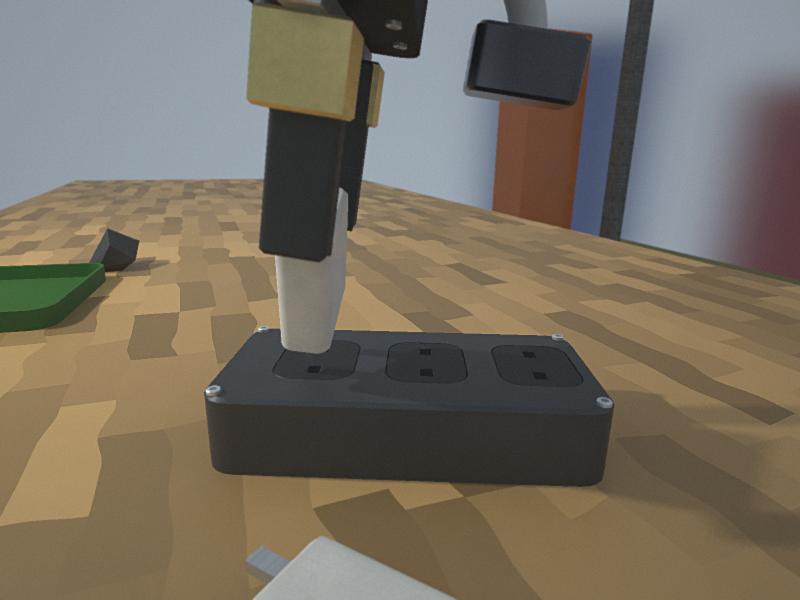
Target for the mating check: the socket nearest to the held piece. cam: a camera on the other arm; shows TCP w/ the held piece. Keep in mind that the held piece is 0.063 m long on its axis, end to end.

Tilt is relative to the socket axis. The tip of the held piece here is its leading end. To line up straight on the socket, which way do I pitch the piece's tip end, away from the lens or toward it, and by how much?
Toward the lens, 23°
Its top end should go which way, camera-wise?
Away from the camera.
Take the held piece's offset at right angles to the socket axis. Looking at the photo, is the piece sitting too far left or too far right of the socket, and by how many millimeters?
Too far left, 0.9 mm
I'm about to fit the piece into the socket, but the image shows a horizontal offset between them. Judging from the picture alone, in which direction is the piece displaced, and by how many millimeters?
Left, 0.9 mm.
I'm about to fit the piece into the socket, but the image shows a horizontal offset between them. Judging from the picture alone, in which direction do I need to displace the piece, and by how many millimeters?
Right, 0.9 mm.
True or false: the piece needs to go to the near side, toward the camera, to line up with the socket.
False
